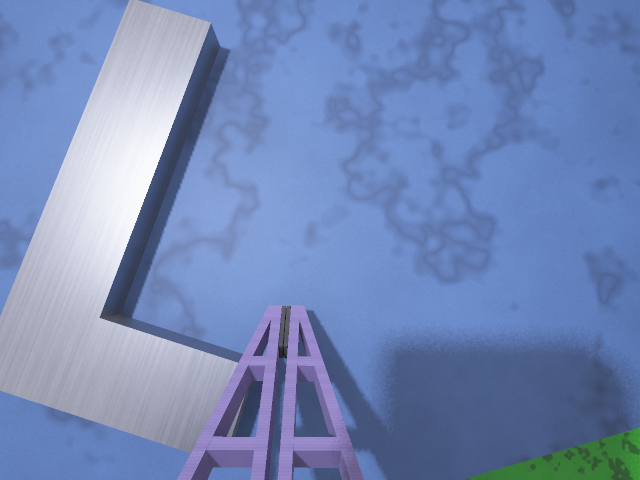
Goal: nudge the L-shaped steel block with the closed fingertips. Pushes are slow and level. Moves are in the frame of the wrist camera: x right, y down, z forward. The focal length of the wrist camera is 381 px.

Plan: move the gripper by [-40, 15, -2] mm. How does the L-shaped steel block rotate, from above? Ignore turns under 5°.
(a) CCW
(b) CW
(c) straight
b
